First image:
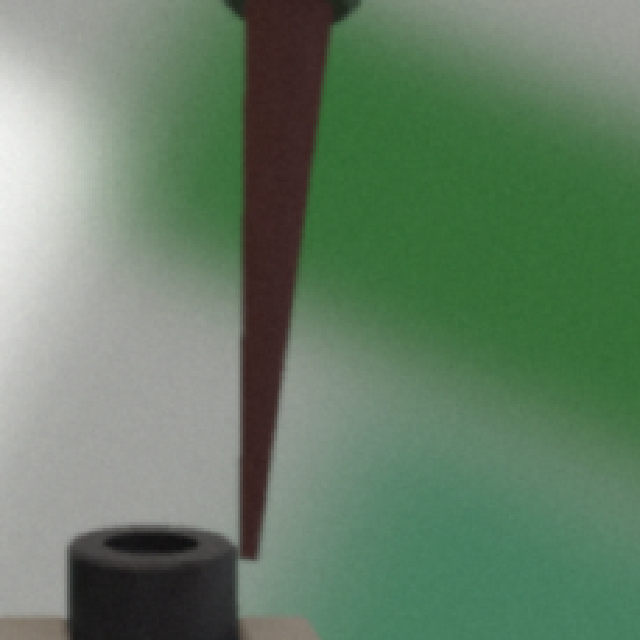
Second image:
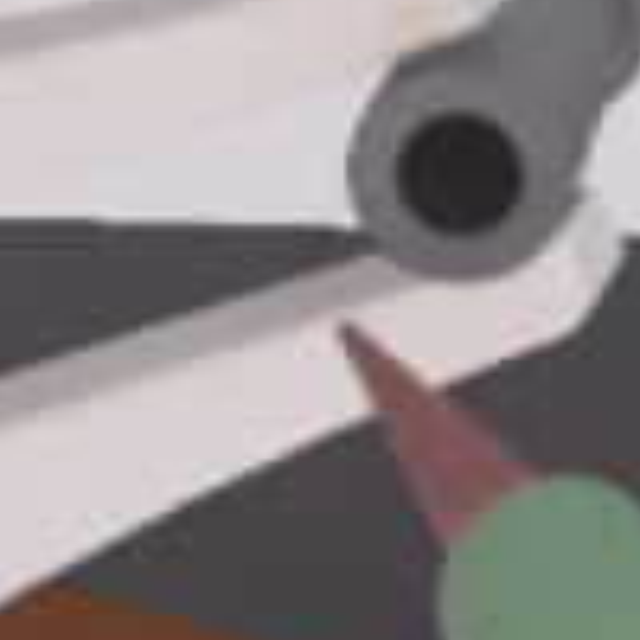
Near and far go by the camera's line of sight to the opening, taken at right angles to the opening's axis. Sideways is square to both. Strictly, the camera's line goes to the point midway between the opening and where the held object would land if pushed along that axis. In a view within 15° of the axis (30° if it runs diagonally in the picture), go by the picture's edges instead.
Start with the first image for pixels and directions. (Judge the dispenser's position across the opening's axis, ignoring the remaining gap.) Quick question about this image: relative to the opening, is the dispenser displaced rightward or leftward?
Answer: It's displaced rightward.
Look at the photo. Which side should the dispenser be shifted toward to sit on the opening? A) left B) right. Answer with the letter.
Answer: A
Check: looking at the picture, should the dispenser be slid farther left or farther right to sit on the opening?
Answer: Farther left
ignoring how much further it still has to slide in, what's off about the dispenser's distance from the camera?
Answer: it's too close
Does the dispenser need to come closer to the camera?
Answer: No.
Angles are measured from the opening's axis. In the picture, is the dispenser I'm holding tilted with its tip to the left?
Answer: Yes
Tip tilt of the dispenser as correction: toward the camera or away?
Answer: As correction, the tip should be tilted 20° away from the camera.
